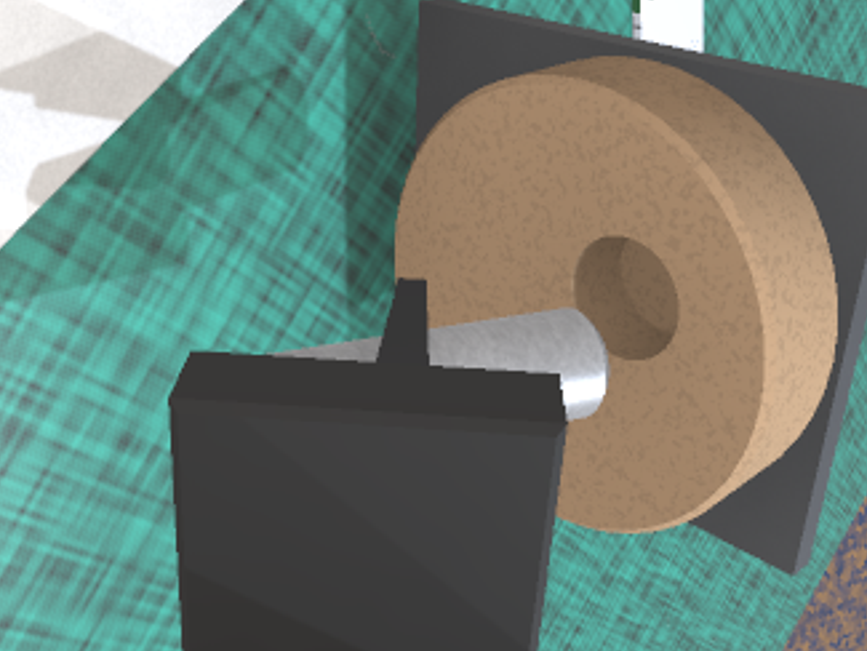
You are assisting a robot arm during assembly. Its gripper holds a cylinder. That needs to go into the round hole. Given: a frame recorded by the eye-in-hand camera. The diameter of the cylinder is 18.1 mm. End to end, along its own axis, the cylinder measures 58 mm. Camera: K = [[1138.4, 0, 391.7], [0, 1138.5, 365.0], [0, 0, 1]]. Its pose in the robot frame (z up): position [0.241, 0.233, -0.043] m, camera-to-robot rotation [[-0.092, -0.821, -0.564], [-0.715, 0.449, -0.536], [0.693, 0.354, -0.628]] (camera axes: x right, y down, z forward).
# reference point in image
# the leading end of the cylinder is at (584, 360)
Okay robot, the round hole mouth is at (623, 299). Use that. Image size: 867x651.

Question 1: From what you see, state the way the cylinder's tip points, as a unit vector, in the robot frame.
[-0.17, -0.92, 0.34]
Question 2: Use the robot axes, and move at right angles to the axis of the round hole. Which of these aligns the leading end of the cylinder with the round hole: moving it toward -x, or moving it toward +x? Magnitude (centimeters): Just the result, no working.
0.6 cm +x
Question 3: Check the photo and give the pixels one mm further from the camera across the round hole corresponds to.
4.6
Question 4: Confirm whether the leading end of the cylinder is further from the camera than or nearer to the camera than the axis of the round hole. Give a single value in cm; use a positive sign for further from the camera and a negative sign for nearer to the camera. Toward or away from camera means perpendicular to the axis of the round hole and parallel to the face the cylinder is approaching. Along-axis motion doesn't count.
0.2
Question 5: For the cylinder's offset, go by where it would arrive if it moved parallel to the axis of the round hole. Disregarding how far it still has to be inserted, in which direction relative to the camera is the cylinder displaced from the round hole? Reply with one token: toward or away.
away
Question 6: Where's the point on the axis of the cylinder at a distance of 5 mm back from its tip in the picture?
(558, 365)
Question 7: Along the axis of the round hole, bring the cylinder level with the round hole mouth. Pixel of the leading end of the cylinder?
(630, 336)
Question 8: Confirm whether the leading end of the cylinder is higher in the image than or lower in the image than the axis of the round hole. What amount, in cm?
0.6 cm lower
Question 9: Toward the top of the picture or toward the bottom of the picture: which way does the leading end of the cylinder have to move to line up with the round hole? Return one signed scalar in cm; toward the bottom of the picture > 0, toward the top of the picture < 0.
-0.6
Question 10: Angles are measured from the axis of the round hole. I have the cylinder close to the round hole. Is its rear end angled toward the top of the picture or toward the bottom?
Top
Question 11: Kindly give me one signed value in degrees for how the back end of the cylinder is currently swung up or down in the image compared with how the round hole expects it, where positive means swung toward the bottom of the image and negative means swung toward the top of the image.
-15°
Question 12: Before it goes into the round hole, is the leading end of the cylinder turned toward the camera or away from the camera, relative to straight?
toward
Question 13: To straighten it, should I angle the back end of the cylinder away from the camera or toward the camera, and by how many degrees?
Toward the camera, 14 degrees
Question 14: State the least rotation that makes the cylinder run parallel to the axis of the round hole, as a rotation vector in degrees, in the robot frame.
[20, -3, 2]
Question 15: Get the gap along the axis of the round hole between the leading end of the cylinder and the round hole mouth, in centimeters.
1.3
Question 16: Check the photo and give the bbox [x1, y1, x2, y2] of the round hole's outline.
[571, 235, 679, 360]
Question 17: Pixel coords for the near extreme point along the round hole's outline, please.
(669, 274)
